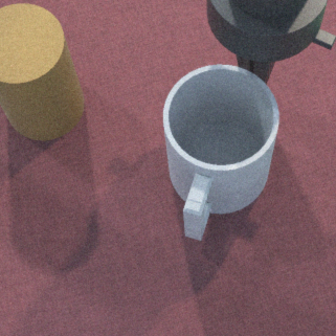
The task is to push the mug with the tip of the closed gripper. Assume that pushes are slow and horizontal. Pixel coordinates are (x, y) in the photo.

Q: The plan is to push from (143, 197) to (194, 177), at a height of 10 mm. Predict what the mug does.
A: It slides along with almost no turn.
